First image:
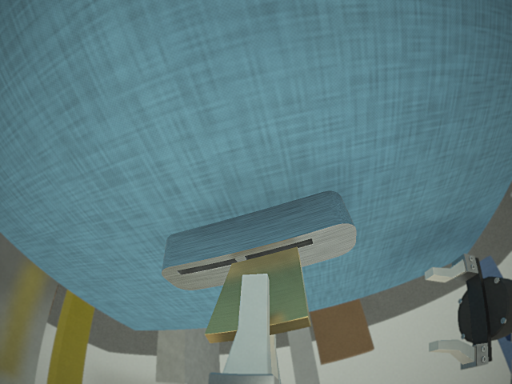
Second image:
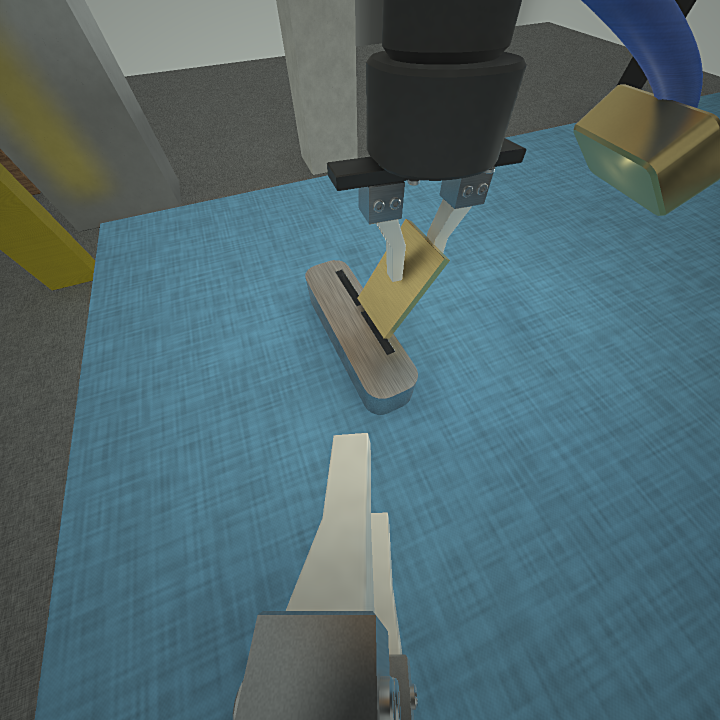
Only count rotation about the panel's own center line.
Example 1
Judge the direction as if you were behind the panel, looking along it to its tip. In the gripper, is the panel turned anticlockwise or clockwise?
anticlockwise

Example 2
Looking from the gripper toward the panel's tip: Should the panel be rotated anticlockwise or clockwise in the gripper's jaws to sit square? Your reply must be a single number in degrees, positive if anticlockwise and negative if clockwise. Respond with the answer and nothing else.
-11

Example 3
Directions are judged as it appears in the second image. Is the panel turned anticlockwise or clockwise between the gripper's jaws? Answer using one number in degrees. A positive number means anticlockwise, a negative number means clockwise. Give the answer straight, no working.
11

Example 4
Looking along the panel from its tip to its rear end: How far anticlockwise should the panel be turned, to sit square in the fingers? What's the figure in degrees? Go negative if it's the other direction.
11
